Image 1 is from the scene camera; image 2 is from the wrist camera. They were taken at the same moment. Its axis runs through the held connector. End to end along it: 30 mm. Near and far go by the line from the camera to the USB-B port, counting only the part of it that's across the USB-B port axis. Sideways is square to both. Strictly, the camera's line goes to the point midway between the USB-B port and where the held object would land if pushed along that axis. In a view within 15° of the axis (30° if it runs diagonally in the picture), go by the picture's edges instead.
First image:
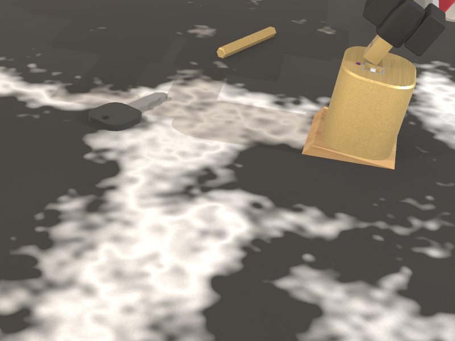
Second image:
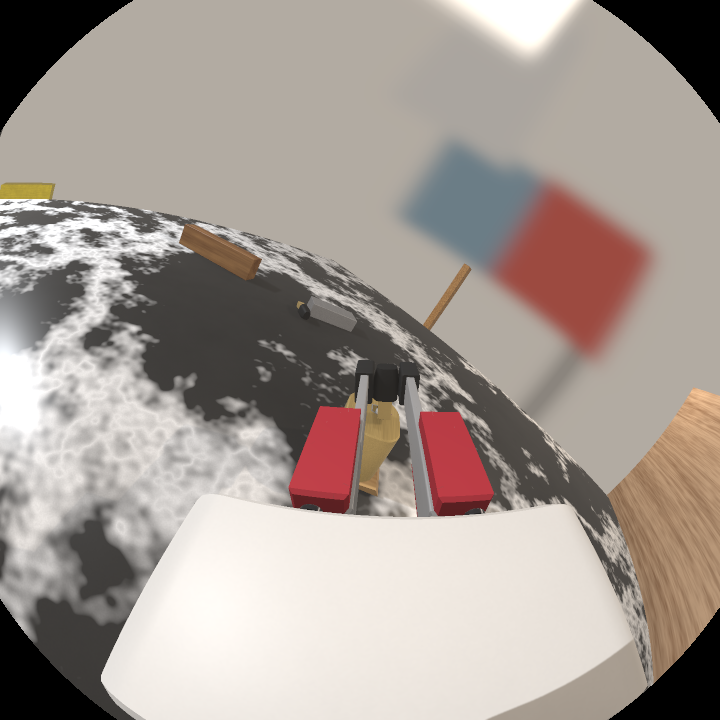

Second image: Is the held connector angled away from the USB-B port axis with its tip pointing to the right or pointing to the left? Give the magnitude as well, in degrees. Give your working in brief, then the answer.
Tip at [383, 416]
30 mm back along its center line: [387, 366]
If it were straight, that would be at [408, 372]
The difference has a component of 21.3 px to the left
At about 1.94 px/mm, that's 21.3 / 1.94 = 11.0 mm
Its tail end leans asin(11.0 / 30) = 22° that way, so its tip points to the right
=> Right, 22°
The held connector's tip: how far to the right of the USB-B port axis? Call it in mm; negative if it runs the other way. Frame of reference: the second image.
3.9
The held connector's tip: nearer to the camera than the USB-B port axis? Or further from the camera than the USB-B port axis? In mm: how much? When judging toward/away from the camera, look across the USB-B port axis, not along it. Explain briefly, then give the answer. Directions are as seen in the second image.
The second image: tip at [383, 416], USB-B port at [379, 410]
The first image: tip at [370, 58], USB-B port at [373, 68]
Let g be the gap along the axis, d the offset away from the second image's camera, and s the offset to the right in the second image
s ≈ 3.9 mm
In the second image it looks -1.6 mm out along the axis: 0.86 g + 0.52 d - 0.01 s = -1.6
In the first image it looks 3.6 mm out along the axis: 0.94 g - 0.34 d + 0.07 s = 3.6
Solving: g = 1.5 mm, d = -5.5 mm
=> Nearer, 5.5 mm
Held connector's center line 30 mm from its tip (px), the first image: [414, 5]
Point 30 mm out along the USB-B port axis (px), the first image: [394, 2]
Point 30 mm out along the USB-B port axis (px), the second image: [402, 368]
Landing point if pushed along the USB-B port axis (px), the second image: [382, 418]
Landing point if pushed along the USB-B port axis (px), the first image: [369, 61]
